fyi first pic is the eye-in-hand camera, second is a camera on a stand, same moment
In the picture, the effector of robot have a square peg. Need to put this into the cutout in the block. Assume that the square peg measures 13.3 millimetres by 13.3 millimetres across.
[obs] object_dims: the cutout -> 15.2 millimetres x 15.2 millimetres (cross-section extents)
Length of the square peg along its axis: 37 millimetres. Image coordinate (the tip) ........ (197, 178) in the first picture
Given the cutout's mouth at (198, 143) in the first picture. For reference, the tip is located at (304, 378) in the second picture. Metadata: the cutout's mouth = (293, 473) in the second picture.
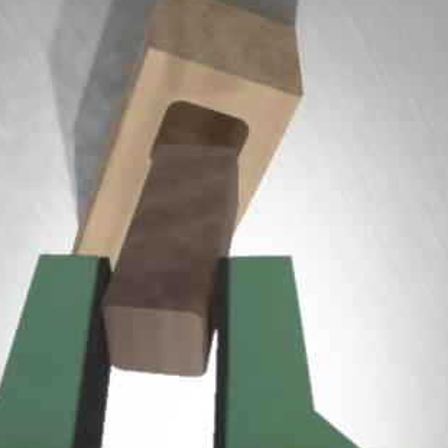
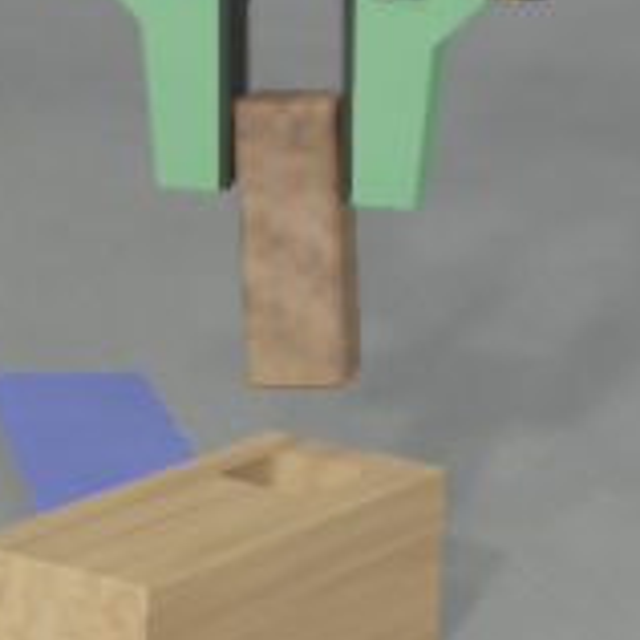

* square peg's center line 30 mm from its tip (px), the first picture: (164, 305)
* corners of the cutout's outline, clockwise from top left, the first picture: (171, 96), (254, 123), (224, 188), (145, 163)
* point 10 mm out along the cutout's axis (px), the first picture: (195, 177)
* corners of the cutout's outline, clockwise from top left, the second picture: (212, 475), (277, 450), (374, 471), (310, 496)
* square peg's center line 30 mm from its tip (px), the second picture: (294, 149)
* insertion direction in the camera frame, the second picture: [-0.04, 0.98, 0.20]
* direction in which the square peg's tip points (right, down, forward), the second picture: [0.04, 0.99, 0.15]
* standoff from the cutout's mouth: 12.4 mm
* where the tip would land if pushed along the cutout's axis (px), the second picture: (301, 470)
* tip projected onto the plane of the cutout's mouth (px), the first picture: (201, 136)
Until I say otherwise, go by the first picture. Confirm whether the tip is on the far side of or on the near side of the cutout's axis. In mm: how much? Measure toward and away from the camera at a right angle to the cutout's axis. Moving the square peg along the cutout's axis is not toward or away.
near side, 1.7 mm
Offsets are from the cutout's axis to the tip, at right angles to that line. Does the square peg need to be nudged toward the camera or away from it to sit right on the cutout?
Away from it
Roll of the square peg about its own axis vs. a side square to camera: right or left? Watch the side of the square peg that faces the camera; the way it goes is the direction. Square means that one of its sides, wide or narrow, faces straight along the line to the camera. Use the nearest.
left
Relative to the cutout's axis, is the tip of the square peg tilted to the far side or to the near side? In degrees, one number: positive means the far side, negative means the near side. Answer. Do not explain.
1.2
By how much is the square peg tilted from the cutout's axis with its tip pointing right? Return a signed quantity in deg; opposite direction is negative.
5.1
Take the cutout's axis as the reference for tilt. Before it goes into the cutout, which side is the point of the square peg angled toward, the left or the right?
It's angled toward the right.
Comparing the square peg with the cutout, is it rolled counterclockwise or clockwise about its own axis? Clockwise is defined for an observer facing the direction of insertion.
counterclockwise
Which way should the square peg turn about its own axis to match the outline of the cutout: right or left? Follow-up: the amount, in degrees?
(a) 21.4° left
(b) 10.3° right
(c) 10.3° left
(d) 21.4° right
d
